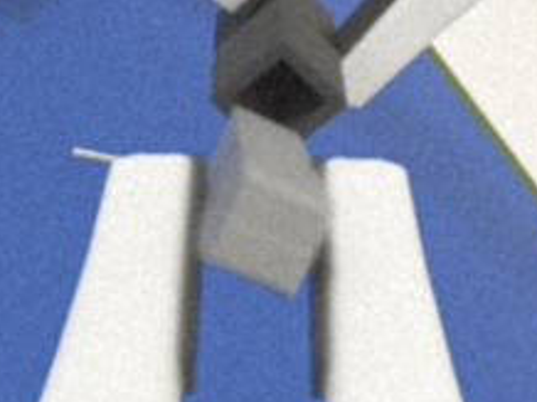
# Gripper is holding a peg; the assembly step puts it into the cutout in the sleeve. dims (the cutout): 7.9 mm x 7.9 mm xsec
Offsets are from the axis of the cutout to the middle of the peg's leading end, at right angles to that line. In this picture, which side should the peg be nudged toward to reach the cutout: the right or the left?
It should be nudged toward the right.
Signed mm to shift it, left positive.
-3 mm
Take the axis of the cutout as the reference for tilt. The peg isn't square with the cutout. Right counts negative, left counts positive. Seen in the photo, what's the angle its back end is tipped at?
-2°
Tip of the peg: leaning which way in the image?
Left
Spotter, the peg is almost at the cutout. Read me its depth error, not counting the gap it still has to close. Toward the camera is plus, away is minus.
+2 mm
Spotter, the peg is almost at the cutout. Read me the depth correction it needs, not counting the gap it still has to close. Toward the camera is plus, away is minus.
-2 mm
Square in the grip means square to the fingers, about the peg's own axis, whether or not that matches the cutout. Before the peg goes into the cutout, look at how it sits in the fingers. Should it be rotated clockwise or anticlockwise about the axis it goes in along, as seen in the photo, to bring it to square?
It should be rotated anticlockwise.
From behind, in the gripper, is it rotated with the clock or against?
with
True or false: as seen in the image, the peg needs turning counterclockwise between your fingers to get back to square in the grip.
True
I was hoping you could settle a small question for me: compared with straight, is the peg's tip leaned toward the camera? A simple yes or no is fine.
No
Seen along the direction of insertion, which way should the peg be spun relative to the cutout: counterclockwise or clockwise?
It should be spun clockwise.
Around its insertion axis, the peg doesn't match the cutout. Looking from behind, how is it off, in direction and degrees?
Counter-clockwise by 22°
